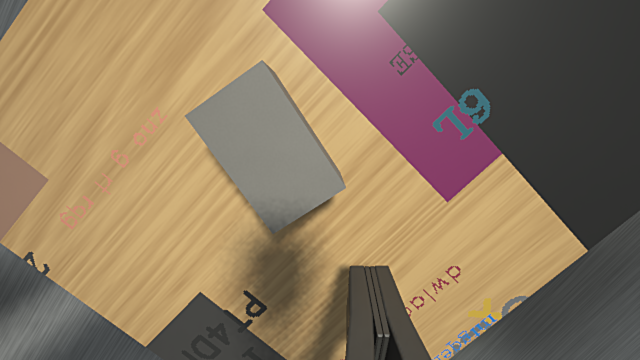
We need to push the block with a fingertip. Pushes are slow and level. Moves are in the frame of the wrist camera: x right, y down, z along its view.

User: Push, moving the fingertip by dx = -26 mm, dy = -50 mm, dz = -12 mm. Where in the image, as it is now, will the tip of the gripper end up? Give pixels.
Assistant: (299, 156)

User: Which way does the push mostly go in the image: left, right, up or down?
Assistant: up

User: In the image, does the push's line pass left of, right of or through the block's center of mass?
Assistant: Right of it

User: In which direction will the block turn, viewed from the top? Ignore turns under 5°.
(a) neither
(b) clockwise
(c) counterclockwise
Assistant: c

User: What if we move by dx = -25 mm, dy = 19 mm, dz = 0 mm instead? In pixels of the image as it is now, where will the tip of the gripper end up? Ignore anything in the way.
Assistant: (302, 335)

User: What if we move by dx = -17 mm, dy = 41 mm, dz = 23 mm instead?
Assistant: (323, 355)
